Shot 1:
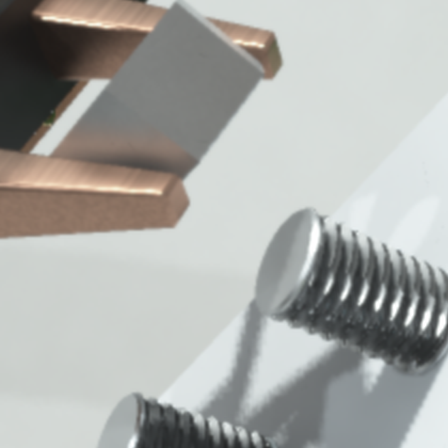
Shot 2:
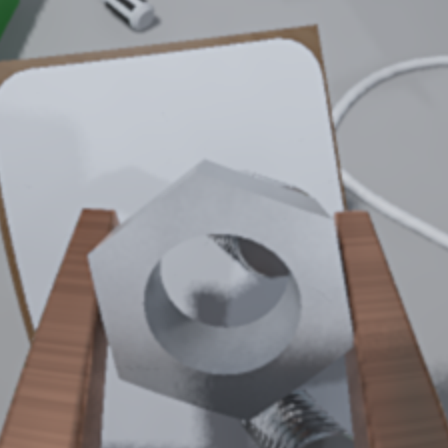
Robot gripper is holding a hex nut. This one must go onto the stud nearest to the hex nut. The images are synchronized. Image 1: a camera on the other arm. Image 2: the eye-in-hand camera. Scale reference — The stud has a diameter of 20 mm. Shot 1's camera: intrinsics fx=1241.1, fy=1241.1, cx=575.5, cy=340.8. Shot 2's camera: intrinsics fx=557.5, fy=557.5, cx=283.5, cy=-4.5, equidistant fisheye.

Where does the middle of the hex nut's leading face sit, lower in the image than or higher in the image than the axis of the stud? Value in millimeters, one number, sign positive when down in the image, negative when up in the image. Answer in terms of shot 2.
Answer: 1.2
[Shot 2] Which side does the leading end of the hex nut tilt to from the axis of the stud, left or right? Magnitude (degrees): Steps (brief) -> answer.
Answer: Leading end at (224, 270)
10 mm back along its center line: (223, 290)
If it were straight, that would be at (245, 289)
The difference has a component of 20.8 px left
At about 6.81 px/mm, that's 20.8 / 6.81 = 3.1 mm
Its tail end leans asin(3.1 / 10) = 18° that way, so its leading end points right
Answer: right, 18°
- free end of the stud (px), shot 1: (283, 260)
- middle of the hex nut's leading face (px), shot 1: (202, 144)
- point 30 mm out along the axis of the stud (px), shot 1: (109, 185)
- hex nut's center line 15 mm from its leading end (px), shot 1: (124, 84)
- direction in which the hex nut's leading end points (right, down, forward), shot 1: [0.71, 0.58, 0.39]
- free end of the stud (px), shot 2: (281, 233)
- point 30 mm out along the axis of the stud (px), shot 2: (359, 273)
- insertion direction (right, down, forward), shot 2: [-0.38, 0.18, 0.91]
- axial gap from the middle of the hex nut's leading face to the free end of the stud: 16.5 mm
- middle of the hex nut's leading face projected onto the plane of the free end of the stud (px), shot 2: (199, 245)
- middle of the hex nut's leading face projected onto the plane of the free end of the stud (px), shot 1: (290, 185)
